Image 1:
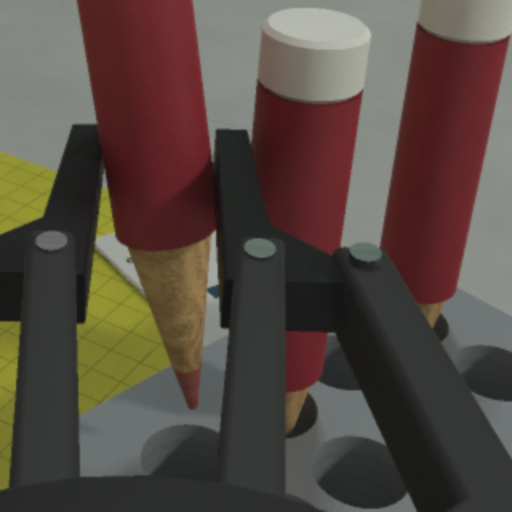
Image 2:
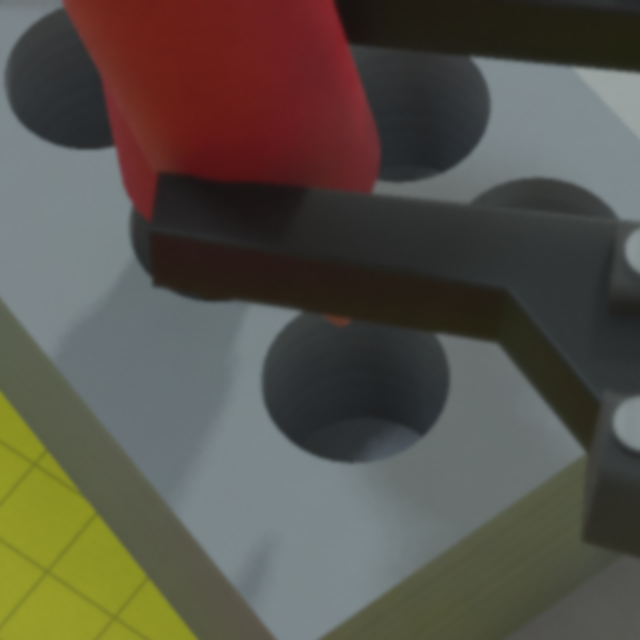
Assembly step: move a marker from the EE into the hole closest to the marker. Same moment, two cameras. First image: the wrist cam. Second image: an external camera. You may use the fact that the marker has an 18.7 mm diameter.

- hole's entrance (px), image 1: [189, 458]
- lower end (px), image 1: [193, 406]
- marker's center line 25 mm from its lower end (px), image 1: [176, 293]
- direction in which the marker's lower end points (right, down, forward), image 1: [0.13, 0.92, 0.37]
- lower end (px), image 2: [341, 317]
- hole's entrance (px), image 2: [355, 379]
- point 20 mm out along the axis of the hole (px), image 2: [348, 278]
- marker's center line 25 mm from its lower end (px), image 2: [298, 221]
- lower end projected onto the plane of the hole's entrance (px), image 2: [346, 378]
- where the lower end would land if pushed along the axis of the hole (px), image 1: [189, 455]

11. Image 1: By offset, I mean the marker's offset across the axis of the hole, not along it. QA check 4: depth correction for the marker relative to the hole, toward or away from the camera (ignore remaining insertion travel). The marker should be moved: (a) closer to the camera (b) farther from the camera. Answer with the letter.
a

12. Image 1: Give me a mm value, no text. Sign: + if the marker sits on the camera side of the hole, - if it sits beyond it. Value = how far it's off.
-0.9

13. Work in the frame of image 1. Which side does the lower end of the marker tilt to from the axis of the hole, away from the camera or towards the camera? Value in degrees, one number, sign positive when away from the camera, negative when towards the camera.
-5

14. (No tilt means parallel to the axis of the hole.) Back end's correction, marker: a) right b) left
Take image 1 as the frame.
a

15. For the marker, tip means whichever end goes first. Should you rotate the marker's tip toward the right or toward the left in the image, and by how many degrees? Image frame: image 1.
Toward the left, 10°

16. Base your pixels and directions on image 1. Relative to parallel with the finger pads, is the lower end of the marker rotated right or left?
right
